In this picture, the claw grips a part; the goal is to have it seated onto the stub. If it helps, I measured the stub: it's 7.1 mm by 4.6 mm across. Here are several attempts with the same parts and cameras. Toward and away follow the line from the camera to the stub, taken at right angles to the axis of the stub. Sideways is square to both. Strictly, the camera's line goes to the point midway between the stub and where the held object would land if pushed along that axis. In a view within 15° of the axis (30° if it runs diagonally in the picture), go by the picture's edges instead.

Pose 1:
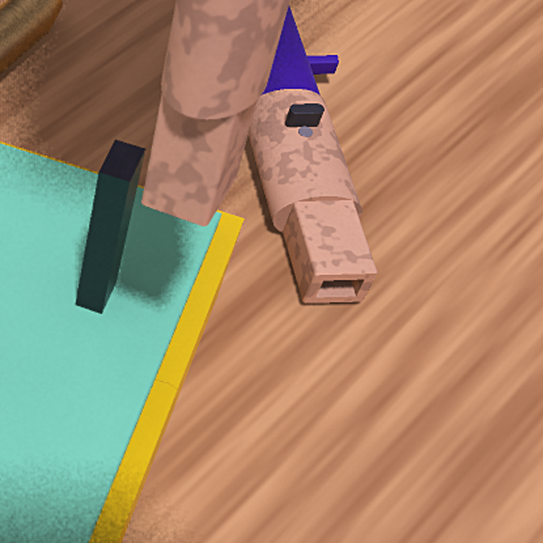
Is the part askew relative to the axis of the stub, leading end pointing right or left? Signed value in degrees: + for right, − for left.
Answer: 1.7
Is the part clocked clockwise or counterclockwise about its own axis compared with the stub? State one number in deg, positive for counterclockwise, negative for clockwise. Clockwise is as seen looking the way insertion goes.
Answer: -5.4
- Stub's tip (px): [122, 160]
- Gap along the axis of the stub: 5 mm

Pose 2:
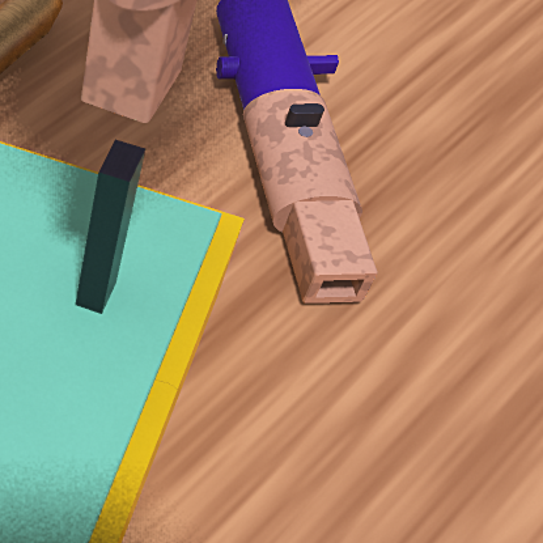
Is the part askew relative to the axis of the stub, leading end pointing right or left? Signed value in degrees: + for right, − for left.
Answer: 0.5
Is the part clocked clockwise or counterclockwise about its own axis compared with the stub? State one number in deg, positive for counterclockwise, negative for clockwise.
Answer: -4.3
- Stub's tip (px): [122, 160]
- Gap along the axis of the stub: 17 mm

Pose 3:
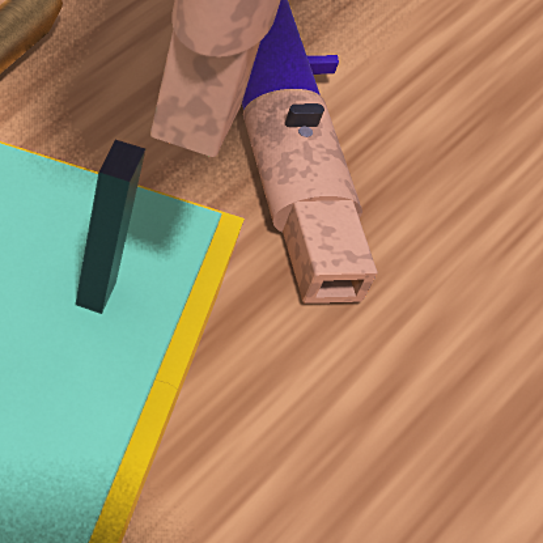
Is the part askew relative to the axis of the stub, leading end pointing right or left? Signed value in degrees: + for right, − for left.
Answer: 0.1
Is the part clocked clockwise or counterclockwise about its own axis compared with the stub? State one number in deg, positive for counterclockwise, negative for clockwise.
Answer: -1.9
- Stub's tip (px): [122, 160]
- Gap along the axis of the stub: 8 mm

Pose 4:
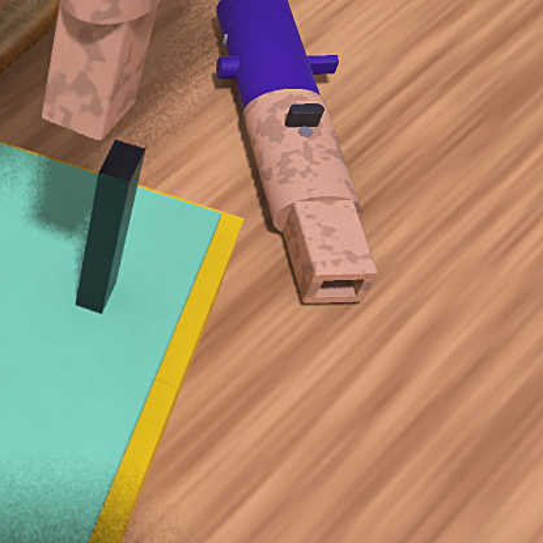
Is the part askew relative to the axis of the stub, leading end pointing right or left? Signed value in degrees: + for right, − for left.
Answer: -1.8
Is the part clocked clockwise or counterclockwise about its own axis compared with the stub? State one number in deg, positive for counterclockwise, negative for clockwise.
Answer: -7.4
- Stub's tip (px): [122, 160]
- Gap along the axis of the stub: 7 mm

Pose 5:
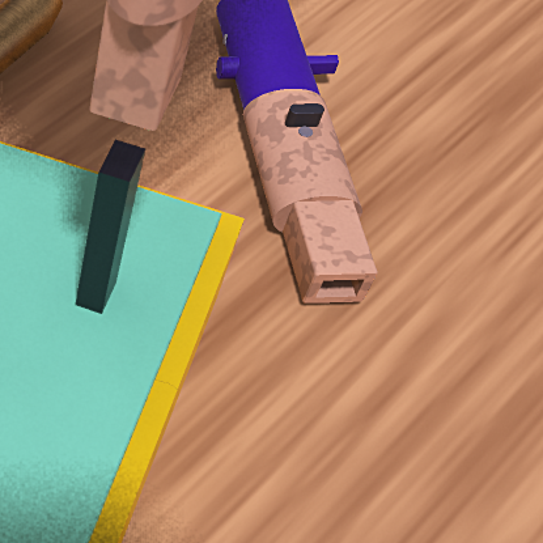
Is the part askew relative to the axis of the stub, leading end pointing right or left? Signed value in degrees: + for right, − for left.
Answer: 0.0
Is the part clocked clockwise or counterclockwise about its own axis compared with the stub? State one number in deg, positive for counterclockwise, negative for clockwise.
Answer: 0.0
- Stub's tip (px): [122, 160]
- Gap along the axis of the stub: 12 mm

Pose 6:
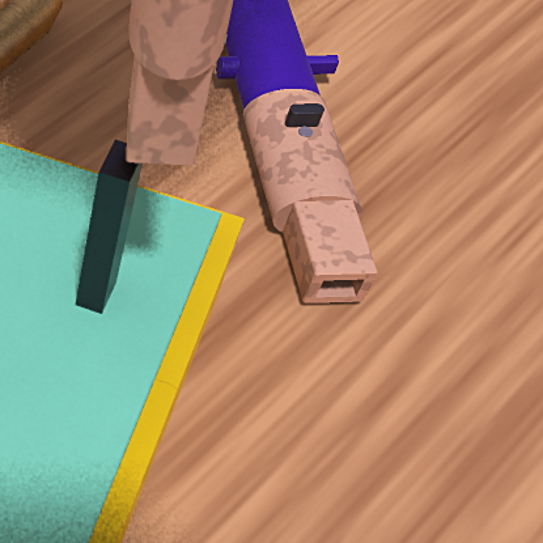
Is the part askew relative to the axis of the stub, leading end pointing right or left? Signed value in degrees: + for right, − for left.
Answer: 3.0
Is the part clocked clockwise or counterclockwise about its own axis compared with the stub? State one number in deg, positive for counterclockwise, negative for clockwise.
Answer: 17.0
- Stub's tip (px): [122, 160]
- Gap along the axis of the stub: 4 mm

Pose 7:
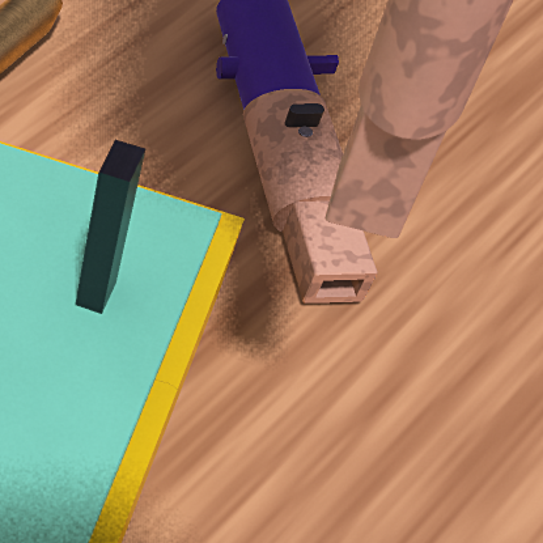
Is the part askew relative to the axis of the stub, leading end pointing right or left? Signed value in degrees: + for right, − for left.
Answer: 2.2
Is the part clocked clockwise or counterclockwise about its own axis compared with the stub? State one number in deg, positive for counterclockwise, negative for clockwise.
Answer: 2.3
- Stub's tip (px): [122, 160]
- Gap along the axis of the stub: 6 mm
